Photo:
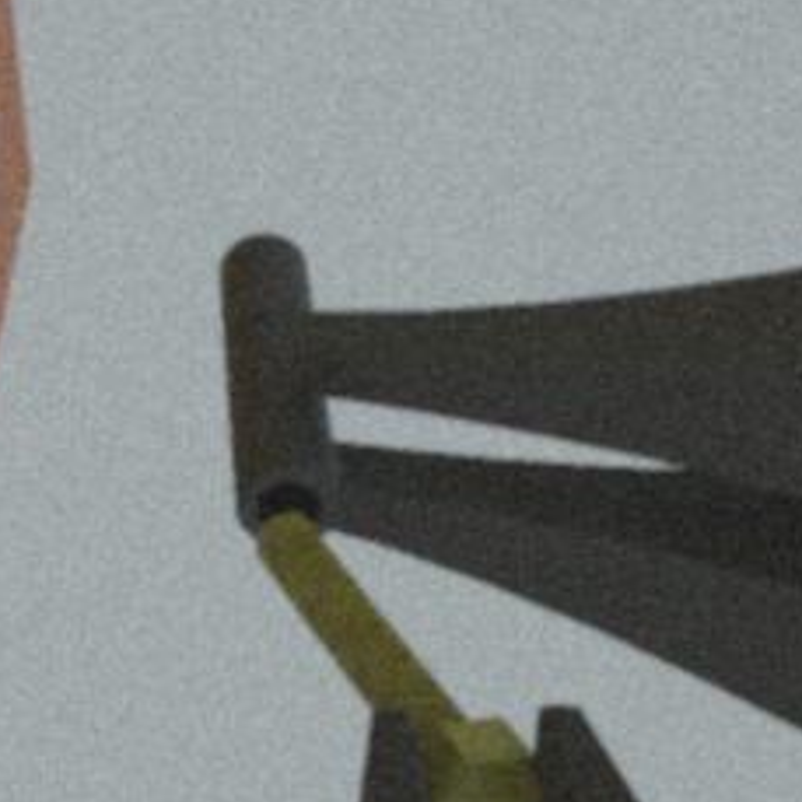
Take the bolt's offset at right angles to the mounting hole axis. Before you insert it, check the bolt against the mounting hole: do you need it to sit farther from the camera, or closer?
Farther
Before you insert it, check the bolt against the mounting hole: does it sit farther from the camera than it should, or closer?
Closer
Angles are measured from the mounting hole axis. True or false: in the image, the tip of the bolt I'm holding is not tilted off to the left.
False
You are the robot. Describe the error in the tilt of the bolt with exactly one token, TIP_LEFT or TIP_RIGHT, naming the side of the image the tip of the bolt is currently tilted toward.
TIP_LEFT
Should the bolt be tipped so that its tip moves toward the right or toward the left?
Its tip should move toward the right.
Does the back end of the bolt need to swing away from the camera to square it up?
Yes
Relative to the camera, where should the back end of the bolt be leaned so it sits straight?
Away from the camera
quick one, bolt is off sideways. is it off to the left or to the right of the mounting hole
to the left
